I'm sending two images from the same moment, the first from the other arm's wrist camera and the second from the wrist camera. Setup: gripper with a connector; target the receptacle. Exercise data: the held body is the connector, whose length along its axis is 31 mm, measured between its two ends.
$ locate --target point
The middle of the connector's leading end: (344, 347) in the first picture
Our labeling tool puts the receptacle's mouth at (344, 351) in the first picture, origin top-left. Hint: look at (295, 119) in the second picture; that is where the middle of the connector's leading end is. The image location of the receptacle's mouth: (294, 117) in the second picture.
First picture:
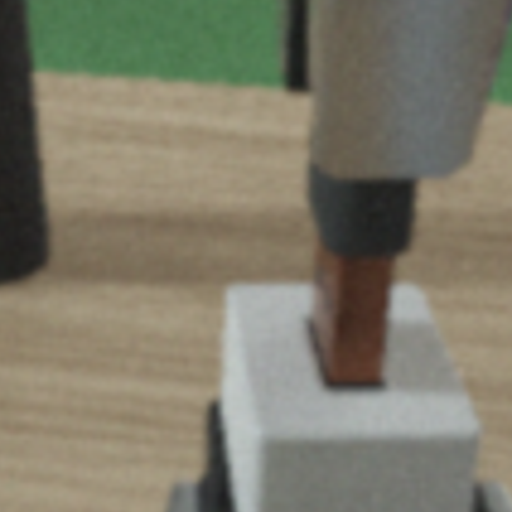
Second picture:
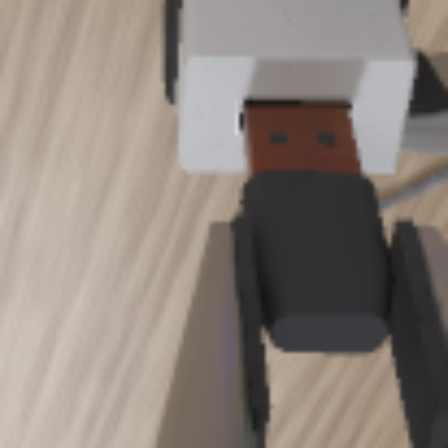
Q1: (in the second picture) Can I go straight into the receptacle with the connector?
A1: Yes. It's lined up and straight, so slide it straight in.

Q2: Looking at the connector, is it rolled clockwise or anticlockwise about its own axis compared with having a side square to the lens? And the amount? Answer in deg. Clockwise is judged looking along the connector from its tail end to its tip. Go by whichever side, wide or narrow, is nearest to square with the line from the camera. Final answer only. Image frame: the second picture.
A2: 13 degrees clockwise
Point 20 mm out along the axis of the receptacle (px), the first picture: (364, 137)
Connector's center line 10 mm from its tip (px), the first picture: (354, 244)
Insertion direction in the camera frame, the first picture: [0.00, 0.89, 0.45]
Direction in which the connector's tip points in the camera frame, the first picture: [0.00, 0.89, 0.45]
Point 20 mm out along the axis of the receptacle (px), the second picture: (315, 246)
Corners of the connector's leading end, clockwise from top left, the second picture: (244, 103), (349, 106), (344, 135), (241, 133)
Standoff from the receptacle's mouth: 0 mm
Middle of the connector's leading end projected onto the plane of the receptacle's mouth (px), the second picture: (294, 117)
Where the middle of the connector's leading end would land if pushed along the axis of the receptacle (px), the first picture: (344, 351)
